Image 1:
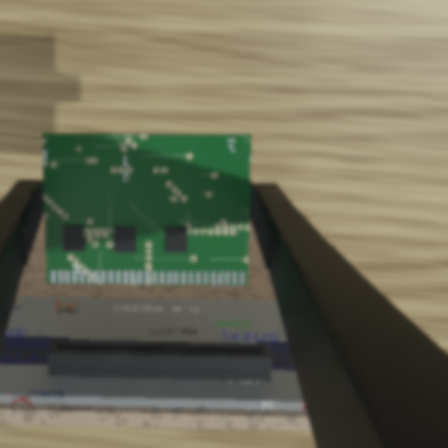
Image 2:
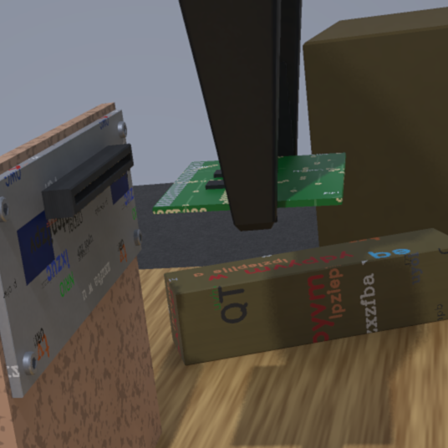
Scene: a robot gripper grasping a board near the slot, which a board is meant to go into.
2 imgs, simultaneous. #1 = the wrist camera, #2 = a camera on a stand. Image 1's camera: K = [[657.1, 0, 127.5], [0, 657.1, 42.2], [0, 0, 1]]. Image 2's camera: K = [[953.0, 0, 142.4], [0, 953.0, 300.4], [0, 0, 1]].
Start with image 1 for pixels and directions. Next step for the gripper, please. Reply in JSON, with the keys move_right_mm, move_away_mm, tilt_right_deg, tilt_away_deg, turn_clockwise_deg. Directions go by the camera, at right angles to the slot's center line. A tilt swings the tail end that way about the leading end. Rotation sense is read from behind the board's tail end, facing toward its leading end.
{"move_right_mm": 3.6, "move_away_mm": -4.7, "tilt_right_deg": 0, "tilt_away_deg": -2, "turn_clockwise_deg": 0}
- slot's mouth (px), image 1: (159, 348)
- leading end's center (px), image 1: (146, 283)
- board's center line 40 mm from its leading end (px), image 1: (146, 144)
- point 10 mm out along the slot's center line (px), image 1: (159, 315)
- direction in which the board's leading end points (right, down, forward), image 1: [0.01, 0.98, 0.17]
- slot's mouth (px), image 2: (106, 176)
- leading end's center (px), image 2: (174, 185)
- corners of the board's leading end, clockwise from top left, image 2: (190, 162), (191, 168), (153, 213), (152, 206)
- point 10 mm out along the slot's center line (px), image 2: (143, 172)
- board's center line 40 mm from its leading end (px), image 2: (331, 176)
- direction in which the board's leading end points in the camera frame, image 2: [-0.97, 0.03, 0.23]
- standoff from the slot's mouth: 17 mm
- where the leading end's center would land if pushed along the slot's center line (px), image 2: (112, 191)
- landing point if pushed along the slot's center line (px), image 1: (146, 336)

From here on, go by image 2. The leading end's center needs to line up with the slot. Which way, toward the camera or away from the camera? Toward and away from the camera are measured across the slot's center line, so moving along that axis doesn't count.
toward
